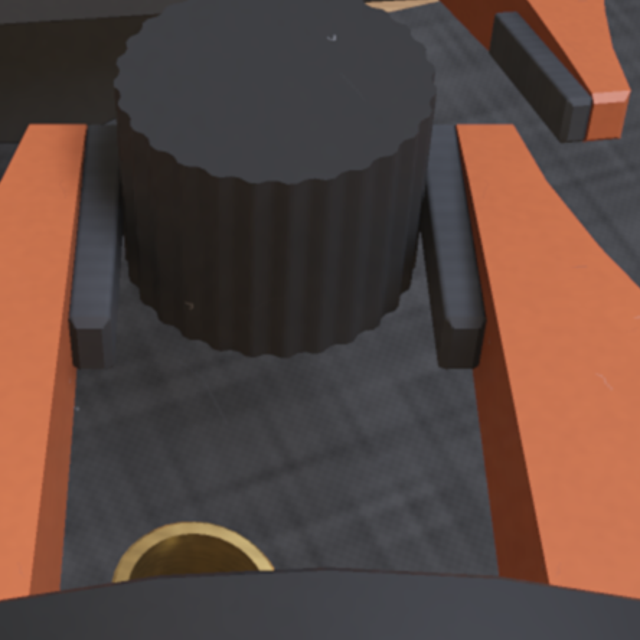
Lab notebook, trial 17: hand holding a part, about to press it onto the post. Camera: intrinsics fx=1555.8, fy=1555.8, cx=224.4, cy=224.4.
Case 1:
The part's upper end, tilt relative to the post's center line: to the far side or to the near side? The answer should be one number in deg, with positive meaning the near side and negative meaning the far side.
-3.3
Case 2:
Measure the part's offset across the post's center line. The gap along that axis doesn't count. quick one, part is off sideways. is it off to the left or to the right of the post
to the left
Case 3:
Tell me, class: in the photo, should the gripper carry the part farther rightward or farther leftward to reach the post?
It should carry it farther rightward.
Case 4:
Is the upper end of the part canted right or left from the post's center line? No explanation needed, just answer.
left
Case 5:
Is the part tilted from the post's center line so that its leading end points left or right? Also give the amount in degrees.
right, 8.7 deg
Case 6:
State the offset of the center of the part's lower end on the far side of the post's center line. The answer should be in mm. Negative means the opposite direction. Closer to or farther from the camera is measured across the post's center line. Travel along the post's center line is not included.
3
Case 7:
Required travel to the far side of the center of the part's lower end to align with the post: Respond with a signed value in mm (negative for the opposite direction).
-3
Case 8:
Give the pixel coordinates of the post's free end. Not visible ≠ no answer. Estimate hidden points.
[198, 597]
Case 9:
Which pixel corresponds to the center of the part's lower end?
[270, 248]
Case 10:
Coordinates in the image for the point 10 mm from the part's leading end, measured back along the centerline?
[273, 129]
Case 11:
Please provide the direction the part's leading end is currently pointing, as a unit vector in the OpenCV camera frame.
[0.00, 0.72, 0.69]
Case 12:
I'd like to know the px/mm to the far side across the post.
11.0
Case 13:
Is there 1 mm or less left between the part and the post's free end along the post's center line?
no
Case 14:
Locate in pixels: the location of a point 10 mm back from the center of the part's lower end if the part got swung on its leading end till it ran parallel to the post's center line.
[297, 140]
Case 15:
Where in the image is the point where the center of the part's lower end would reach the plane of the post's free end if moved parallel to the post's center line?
[192, 562]
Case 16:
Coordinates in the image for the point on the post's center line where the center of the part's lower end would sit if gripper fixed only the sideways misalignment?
[279, 288]
